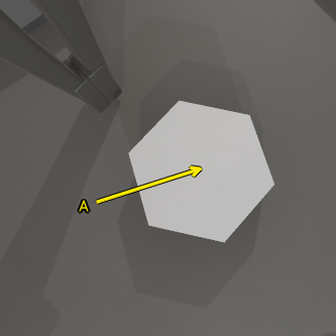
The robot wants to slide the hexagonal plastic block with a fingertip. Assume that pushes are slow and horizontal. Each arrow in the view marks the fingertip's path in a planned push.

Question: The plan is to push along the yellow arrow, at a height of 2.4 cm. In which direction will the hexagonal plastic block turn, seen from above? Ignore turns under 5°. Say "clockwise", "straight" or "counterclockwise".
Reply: straight

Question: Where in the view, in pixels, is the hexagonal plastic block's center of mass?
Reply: [201, 171]

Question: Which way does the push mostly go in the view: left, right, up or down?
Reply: right
